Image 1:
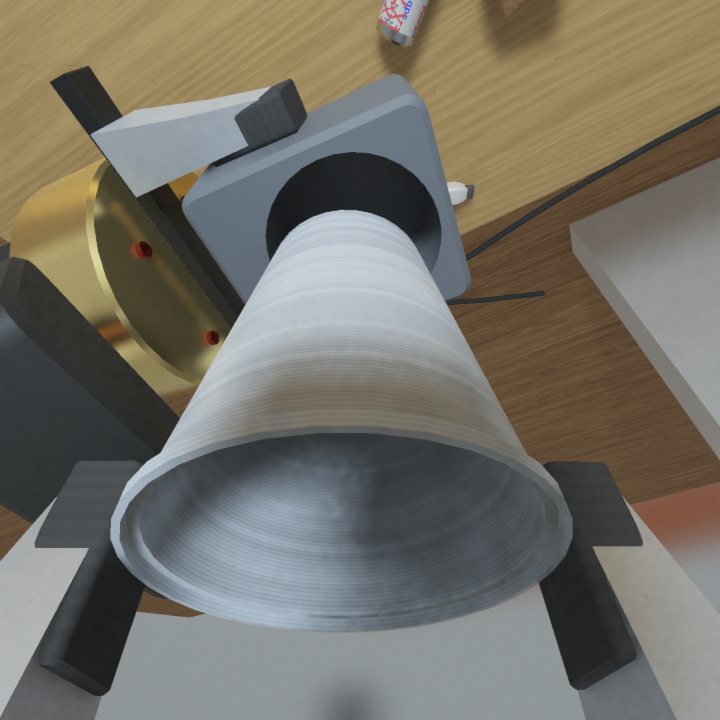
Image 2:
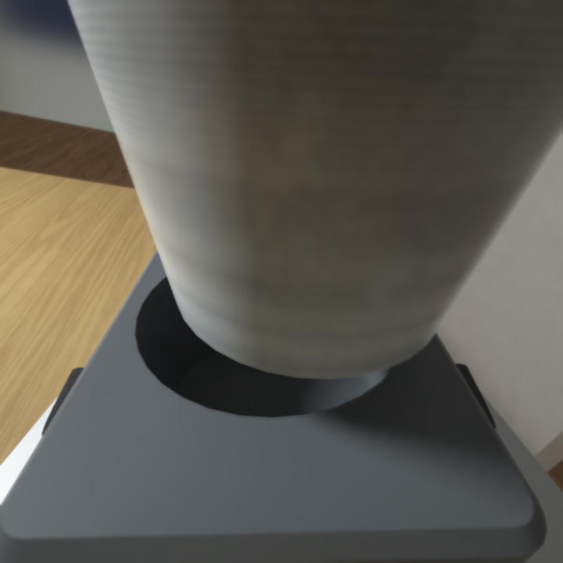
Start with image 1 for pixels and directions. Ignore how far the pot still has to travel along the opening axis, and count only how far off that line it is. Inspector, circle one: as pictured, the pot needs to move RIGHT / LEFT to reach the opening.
Right

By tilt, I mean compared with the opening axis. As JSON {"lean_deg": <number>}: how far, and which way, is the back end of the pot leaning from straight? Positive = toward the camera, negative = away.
{"lean_deg": -2}

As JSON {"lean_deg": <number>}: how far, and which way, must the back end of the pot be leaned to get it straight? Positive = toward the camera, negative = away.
{"lean_deg": 2}

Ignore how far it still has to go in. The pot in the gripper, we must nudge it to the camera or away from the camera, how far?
To the camera, 6.4 mm.

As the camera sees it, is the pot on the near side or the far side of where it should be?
the far side

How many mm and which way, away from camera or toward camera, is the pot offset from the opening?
6.4 mm away from the camera.
